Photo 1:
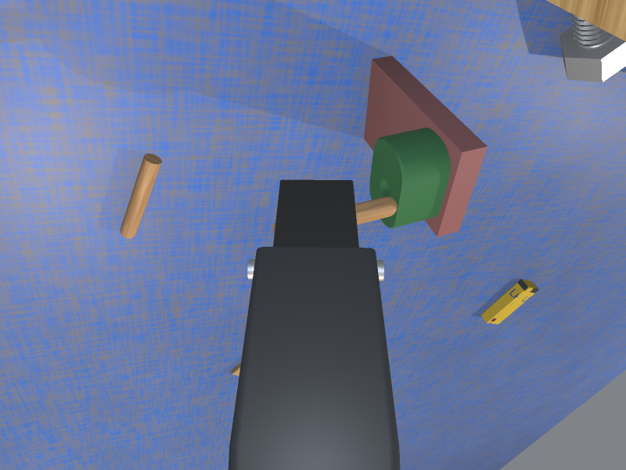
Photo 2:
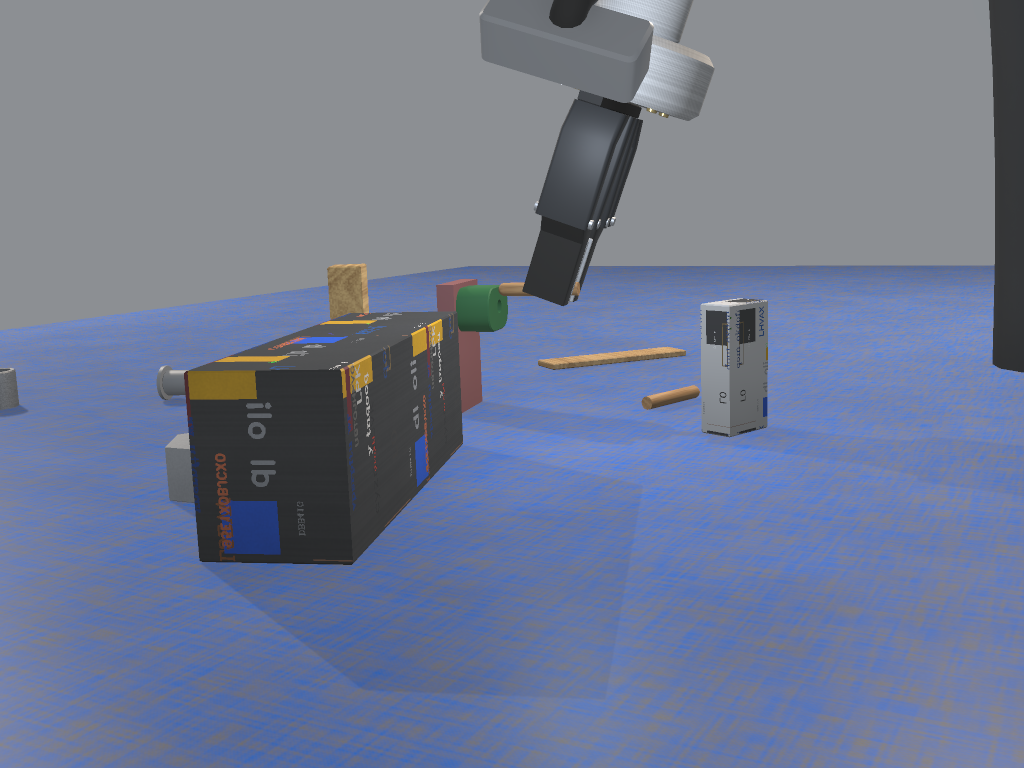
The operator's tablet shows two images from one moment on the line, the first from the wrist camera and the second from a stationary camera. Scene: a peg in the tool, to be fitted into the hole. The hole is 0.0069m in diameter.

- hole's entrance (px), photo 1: [384, 189]
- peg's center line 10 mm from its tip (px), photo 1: [368, 211]
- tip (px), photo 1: [395, 204]
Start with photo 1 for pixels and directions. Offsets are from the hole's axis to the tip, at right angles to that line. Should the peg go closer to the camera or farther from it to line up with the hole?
Farther
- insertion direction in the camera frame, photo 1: [0.94, -0.24, 0.23]
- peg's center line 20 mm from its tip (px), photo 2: [536, 289]
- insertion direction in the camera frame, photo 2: [-0.96, -0.01, 0.29]
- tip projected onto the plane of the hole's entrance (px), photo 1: [396, 204]
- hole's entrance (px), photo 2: [499, 306]
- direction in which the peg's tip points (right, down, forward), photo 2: [-0.96, -0.01, 0.29]
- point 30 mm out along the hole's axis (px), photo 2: [556, 306]
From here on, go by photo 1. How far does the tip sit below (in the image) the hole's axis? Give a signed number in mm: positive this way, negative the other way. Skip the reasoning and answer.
6
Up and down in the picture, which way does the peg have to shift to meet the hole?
Up
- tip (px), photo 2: [498, 289]
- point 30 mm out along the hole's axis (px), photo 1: [302, 209]
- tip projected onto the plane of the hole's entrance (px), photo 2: [498, 289]
